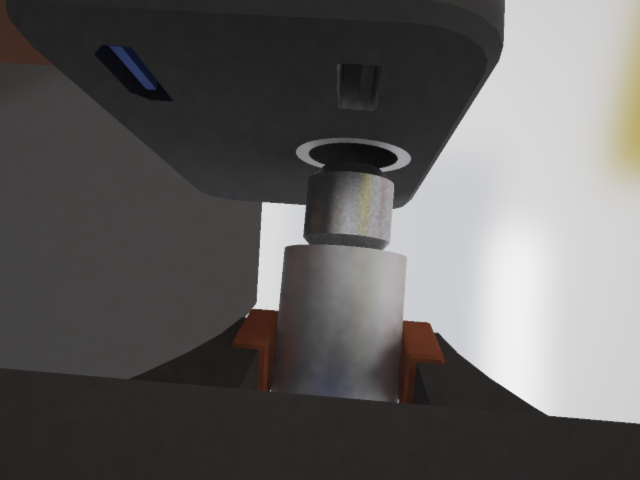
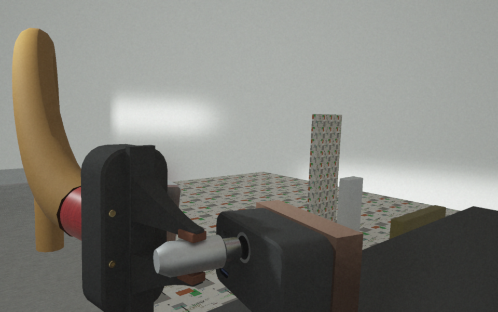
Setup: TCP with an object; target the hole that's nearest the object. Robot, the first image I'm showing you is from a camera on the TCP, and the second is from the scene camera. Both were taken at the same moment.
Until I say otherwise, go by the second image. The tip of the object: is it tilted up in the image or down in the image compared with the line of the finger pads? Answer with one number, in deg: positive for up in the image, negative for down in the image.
0.5

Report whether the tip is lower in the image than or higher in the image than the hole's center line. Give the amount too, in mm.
Higher, 0.1 mm

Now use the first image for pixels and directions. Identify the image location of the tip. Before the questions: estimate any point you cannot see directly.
(351, 170)

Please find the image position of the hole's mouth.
(353, 156)

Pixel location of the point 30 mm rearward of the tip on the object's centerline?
(337, 352)

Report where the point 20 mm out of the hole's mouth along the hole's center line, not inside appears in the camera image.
(344, 275)

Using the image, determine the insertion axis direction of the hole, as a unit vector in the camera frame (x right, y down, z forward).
[0.08, -0.99, 0.13]

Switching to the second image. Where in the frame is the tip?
(239, 247)

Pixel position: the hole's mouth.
(243, 247)

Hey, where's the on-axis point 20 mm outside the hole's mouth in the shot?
(213, 252)

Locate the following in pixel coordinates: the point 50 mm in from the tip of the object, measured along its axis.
(161, 260)

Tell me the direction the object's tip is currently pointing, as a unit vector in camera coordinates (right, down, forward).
[0.88, -0.03, 0.48]

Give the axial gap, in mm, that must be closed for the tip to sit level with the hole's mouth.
2.5 mm

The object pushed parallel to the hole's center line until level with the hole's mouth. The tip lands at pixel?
(242, 247)

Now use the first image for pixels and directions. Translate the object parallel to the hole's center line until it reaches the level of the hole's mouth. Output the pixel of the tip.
(353, 156)
